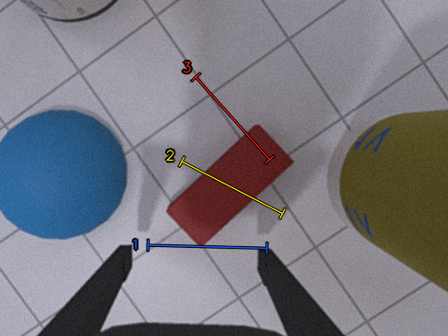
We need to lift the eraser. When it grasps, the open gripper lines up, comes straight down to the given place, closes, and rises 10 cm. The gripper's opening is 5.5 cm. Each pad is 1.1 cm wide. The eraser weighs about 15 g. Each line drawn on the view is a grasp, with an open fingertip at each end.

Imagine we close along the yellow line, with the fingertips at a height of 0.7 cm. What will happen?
It's held firmly, and lifts cleanly.
